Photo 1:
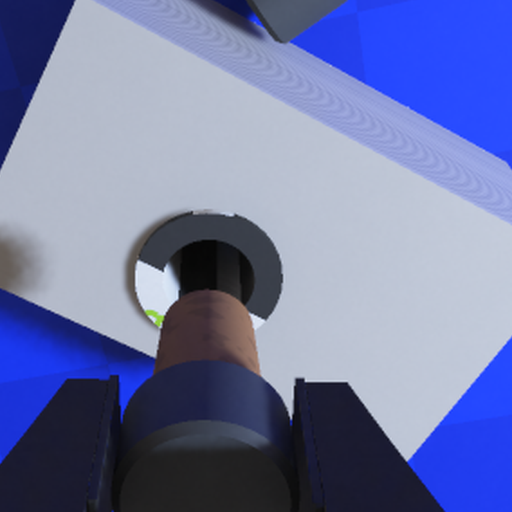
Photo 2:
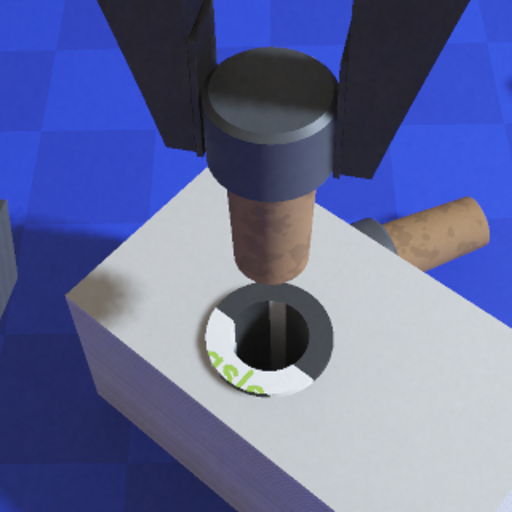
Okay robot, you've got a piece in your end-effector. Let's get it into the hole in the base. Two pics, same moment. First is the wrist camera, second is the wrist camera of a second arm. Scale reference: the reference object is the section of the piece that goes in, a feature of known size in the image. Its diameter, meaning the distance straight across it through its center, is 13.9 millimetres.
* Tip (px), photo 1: x=207, y=331
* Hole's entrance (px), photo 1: x=208, y=281
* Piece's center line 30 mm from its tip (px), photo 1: x=205, y=459
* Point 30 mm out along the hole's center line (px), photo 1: x=207, y=388
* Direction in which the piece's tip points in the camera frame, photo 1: [0.03, -0.48, 0.87]
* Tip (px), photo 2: x=271, y=253
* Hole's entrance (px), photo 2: x=269, y=335
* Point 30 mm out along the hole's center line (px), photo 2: x=266, y=241
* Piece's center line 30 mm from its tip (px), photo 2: x=271, y=128
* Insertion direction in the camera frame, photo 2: [0.03, 0.62, 0.78]
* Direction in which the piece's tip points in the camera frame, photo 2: [0.01, 0.66, 0.75]
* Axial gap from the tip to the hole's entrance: 21.4 mm
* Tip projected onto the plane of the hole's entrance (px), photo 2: x=273, y=318
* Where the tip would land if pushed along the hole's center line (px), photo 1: x=208, y=261
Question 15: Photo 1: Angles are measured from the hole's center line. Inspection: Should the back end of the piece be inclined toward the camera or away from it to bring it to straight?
The back end should be inclined 3° away from the camera.
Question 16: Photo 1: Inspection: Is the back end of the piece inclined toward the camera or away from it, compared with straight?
The back end is inclined 3° toward the camera.
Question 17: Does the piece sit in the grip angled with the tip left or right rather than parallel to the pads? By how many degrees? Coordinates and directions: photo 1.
0 deg
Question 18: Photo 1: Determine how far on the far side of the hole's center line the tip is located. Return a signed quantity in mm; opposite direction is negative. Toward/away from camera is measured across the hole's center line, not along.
-3.6
